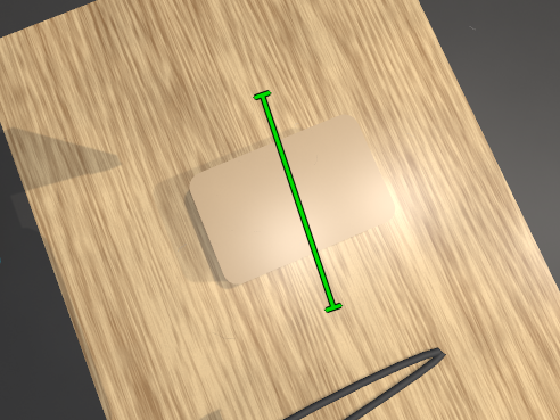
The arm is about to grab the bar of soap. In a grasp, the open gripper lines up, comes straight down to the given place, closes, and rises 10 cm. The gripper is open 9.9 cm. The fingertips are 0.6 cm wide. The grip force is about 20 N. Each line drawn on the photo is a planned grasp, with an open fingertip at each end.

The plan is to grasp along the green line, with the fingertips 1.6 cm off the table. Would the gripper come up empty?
No
